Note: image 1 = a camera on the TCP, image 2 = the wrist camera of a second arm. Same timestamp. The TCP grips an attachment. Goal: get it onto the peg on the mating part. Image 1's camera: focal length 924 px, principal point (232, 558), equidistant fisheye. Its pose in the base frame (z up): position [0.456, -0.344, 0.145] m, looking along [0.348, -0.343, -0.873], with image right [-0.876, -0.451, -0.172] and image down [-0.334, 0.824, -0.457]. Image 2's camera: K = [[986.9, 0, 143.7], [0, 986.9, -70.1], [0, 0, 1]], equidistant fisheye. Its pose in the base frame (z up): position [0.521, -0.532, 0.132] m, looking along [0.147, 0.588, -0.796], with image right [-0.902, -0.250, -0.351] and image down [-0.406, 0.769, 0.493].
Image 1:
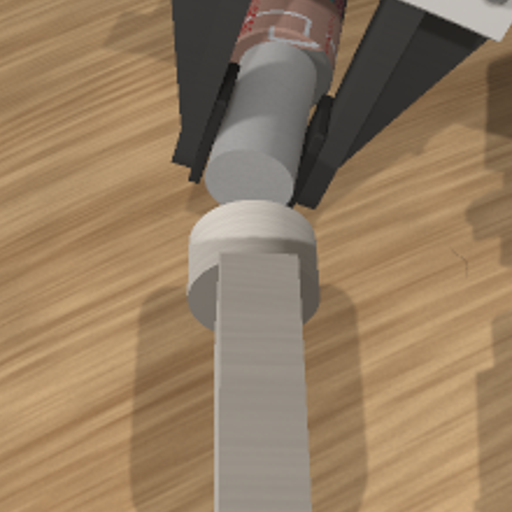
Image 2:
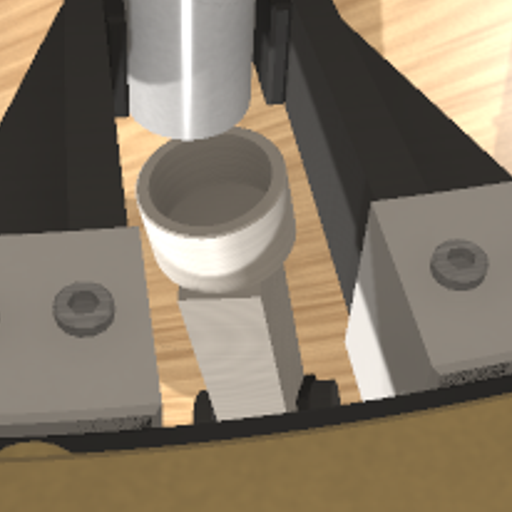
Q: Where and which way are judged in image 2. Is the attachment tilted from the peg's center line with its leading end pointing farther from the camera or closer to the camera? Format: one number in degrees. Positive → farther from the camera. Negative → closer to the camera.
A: 0
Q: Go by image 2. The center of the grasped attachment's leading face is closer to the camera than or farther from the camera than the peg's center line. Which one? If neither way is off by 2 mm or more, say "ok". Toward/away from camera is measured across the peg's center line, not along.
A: ok
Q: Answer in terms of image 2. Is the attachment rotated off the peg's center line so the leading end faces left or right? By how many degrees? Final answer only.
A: Left, 10 deg
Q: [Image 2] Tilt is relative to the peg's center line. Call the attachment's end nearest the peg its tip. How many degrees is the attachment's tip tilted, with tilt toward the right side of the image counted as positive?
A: -10°
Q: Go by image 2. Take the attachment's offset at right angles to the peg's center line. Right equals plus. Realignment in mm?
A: -2.9 mm
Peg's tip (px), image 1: (248, 183)
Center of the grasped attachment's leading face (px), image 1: (252, 242)
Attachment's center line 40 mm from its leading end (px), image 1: (257, 461)
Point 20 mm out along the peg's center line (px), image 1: (227, 267)
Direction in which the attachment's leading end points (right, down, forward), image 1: [0.00, -0.92, 0.39]
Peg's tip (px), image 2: (187, 95)
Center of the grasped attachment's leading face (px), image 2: (209, 178)
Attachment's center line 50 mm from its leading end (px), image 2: (259, 373)
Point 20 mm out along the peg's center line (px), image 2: (187, 204)
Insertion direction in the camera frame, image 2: [-0.03, -0.84, -0.54]
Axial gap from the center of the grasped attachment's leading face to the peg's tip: 14.1 mm
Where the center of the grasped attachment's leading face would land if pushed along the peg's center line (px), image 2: (211, 99)
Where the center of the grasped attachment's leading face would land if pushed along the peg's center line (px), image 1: (266, 184)
